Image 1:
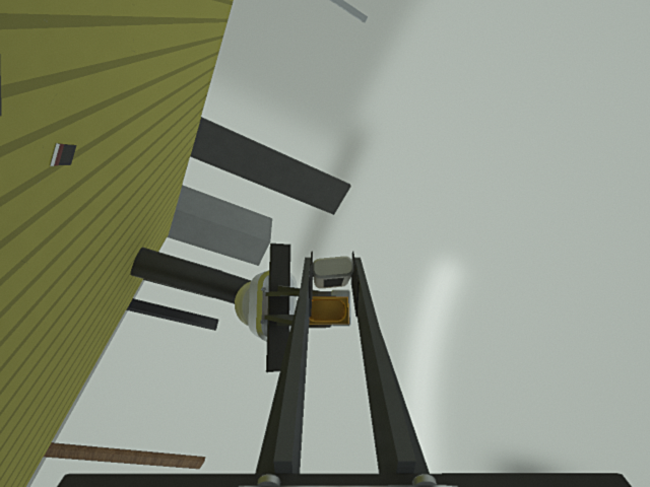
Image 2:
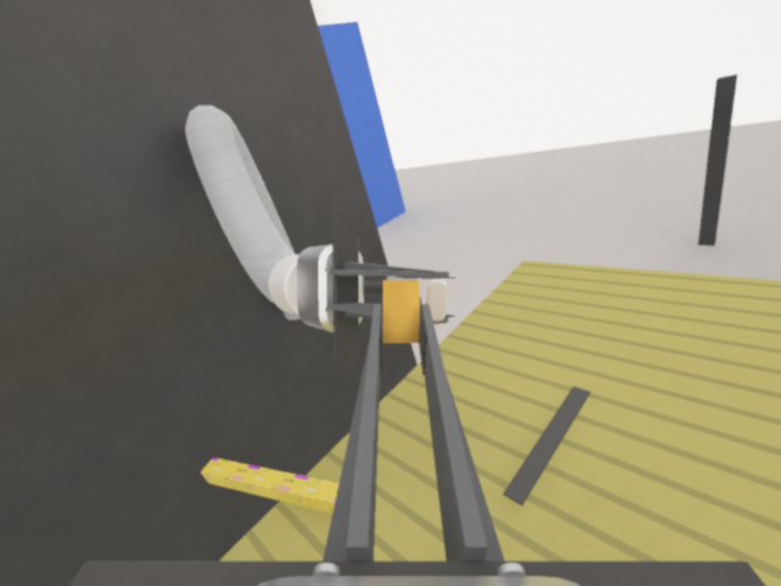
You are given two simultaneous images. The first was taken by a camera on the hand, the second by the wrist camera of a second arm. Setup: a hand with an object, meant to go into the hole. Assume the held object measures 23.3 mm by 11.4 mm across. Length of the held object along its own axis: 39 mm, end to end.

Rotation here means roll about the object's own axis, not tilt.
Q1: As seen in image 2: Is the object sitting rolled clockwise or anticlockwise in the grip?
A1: Clockwise
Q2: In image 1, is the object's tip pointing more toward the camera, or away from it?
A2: Away
